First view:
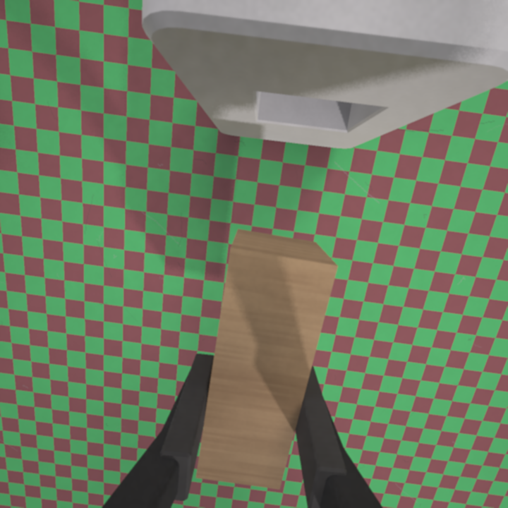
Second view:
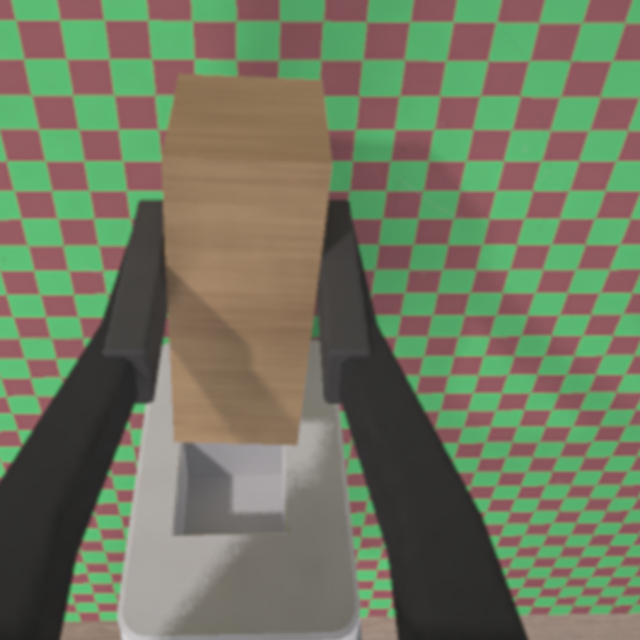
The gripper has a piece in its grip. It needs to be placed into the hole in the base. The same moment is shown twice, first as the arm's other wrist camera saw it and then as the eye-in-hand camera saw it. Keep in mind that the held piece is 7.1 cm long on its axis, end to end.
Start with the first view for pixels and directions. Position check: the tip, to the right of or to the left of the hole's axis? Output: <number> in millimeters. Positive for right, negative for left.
-2.6
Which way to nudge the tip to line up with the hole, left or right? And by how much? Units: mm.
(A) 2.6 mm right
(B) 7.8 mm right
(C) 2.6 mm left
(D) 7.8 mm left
A
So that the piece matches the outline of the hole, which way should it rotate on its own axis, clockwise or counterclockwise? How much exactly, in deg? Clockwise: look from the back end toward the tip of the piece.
counterclockwise, 1 degree
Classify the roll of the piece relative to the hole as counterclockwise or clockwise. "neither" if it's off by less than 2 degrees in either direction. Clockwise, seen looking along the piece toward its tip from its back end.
neither
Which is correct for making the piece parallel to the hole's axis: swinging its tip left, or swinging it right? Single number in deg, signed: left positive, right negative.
+3
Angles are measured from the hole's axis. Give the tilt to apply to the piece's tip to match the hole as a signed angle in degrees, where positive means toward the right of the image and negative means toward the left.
-3°
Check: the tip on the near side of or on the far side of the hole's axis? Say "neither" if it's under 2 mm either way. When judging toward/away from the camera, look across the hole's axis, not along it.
neither
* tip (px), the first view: (280, 244)
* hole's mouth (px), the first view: (309, 115)
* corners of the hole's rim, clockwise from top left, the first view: (255, 92), (385, 107), (346, 132), (257, 121)
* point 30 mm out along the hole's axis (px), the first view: (291, 237)
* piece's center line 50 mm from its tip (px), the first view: (250, 393)
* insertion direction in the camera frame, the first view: [0.12, -0.96, -0.24]
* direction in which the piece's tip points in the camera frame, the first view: [0.17, -0.95, -0.26]
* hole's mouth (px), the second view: (231, 479)
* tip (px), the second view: (238, 391)
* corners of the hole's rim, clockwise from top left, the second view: (182, 432), (282, 431), (285, 531), (173, 533)
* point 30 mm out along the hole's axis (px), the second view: (226, 405)
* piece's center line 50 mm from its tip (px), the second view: (245, 216)
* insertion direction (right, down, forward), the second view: [0.00, 0.80, 0.59]
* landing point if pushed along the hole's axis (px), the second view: (241, 473)
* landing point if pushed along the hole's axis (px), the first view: (298, 116)
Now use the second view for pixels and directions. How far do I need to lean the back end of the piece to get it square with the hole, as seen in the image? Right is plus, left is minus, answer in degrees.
-3°
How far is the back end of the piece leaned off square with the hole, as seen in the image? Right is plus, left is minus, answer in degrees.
3°
